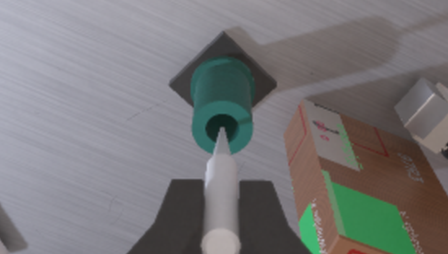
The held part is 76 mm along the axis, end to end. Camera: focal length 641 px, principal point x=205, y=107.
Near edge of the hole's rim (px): x=222, y=113
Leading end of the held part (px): x=222, y=128
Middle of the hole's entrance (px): x=222, y=128
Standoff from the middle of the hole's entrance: 0.2 mm
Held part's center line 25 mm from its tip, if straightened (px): x=221, y=167
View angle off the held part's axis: 20°
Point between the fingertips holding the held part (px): x=221, y=206
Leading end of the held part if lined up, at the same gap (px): x=222, y=129
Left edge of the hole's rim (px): x=205, y=128

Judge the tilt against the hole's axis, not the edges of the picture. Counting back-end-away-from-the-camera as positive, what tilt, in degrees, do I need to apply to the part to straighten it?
7 degrees

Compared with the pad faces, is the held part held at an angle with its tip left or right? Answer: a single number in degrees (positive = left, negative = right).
0
